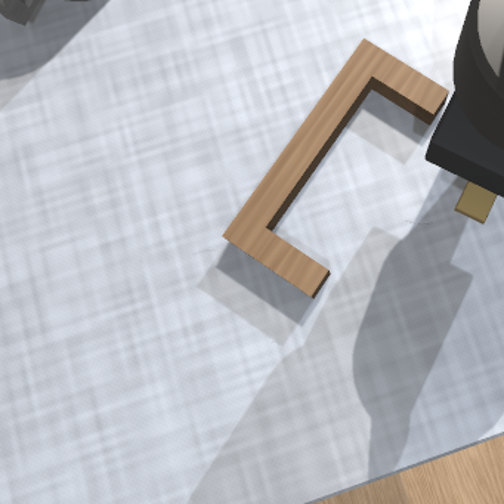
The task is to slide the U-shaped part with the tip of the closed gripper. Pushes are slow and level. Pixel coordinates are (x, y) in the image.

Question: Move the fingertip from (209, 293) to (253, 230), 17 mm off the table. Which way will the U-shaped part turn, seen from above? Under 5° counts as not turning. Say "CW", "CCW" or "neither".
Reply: neither
